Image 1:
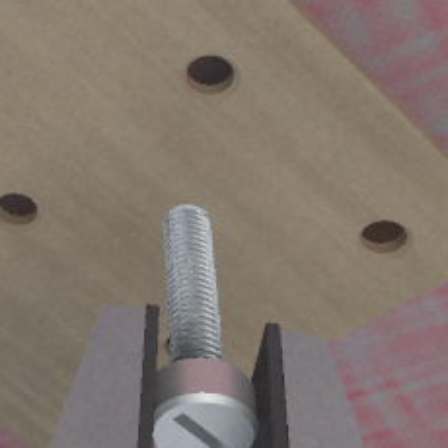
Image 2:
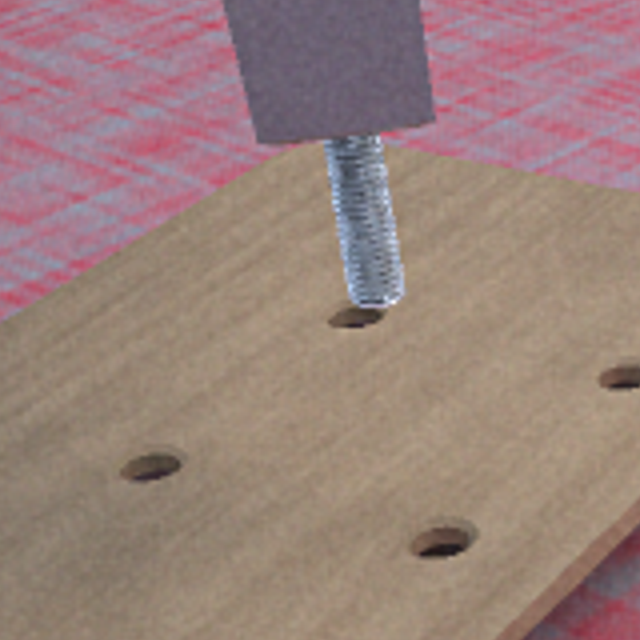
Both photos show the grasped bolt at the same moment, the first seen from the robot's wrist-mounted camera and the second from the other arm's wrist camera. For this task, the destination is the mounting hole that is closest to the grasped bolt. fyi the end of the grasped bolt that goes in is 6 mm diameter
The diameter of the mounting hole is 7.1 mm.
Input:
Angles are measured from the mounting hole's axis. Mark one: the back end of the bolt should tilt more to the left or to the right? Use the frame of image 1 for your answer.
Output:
left
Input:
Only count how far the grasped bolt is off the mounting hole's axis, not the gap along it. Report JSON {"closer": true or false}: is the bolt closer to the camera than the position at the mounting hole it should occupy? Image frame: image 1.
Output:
{"closer": false}
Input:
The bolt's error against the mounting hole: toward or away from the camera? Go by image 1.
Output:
Away
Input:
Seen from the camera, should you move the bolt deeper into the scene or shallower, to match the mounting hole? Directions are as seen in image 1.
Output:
Shallower
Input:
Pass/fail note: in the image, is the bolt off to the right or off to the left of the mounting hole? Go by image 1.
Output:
Off to the left
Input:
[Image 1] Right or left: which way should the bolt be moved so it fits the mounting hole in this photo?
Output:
right
